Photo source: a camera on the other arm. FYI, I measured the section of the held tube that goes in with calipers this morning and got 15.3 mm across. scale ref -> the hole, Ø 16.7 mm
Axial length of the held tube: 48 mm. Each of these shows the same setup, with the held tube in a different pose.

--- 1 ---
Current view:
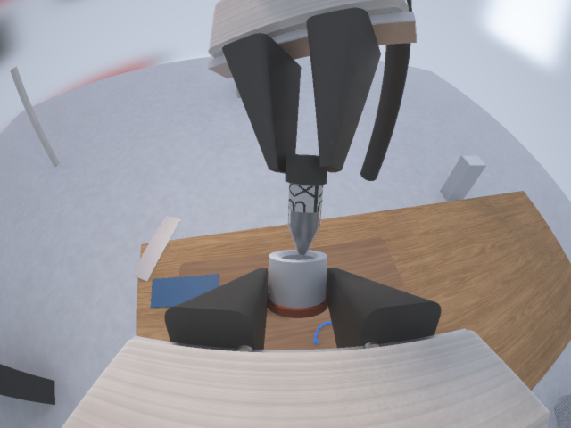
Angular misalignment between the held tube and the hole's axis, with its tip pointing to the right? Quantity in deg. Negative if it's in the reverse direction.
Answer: -3
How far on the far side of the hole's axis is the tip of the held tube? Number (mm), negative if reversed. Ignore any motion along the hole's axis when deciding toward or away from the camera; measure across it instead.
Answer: -1.7
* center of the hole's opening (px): (298, 255)

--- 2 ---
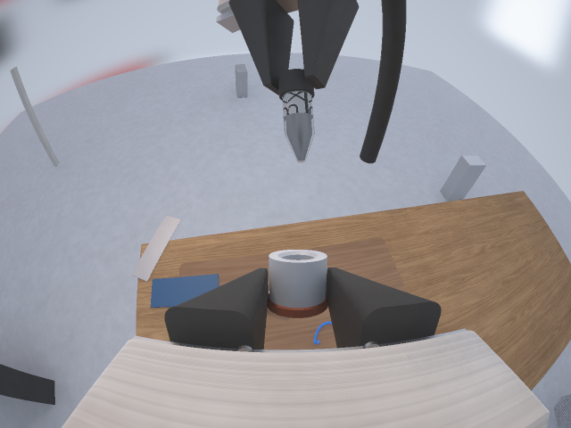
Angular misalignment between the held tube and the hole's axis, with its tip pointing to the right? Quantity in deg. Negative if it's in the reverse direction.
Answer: 3
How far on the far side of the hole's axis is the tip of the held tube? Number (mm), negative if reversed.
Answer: 2.8
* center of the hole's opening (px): (298, 255)
